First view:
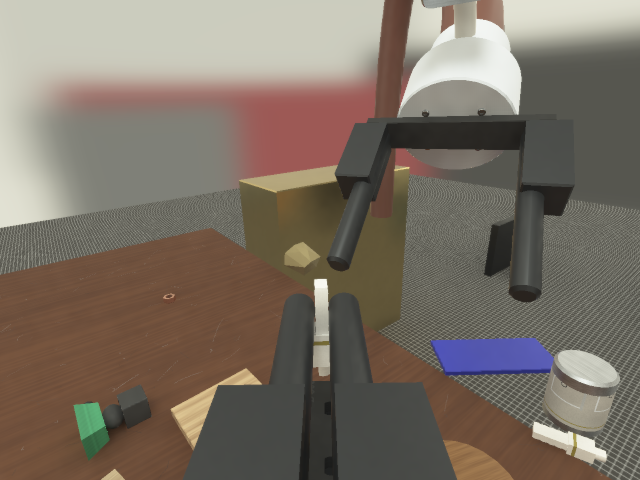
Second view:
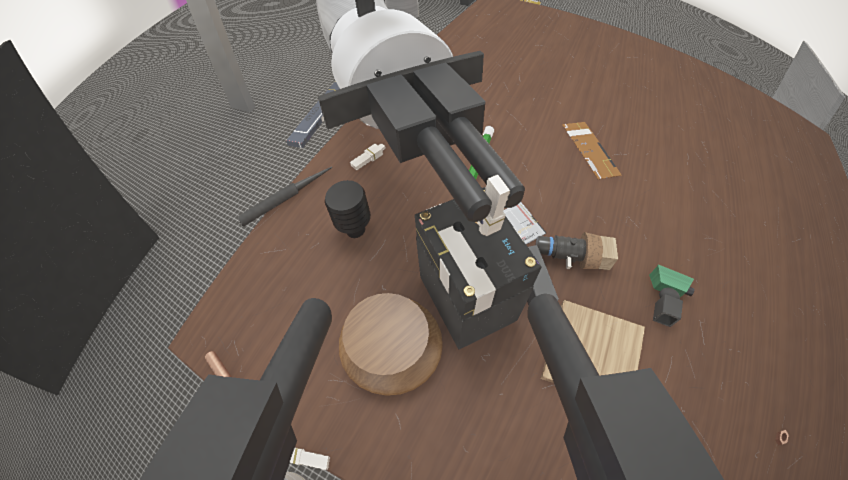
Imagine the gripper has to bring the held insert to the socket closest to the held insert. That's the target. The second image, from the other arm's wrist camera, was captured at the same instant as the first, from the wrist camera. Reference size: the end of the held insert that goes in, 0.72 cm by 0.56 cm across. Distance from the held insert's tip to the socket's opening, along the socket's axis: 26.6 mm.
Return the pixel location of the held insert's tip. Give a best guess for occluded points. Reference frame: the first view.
[323, 371]

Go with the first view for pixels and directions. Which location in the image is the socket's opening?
[329, 408]

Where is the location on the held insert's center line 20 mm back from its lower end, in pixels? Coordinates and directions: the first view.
[322, 331]

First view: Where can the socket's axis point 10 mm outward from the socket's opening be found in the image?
[329, 392]

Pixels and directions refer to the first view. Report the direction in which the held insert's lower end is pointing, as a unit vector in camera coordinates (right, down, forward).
[0.03, 0.97, 0.26]

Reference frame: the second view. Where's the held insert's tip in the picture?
[485, 229]

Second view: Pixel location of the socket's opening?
[482, 262]

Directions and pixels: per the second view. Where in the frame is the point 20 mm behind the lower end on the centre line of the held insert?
[491, 210]

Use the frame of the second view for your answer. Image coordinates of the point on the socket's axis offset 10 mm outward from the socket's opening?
[483, 254]

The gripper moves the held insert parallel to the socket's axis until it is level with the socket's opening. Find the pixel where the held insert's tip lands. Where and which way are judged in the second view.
[481, 254]

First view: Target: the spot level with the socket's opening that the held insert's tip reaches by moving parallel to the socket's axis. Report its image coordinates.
[324, 416]

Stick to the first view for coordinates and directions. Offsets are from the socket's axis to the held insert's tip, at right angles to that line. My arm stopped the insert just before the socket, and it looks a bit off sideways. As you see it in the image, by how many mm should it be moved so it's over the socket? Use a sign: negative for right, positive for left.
-3 mm

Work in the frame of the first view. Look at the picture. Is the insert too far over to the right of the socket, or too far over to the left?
left

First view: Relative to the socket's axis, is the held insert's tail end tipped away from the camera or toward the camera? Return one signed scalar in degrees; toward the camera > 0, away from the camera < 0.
-6

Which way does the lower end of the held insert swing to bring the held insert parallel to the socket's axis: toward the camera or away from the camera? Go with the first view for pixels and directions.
away

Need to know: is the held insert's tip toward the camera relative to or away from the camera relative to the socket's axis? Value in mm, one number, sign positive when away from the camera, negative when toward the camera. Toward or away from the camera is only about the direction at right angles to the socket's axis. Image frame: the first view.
-5

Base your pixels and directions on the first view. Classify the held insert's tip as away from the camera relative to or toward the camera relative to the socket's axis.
toward
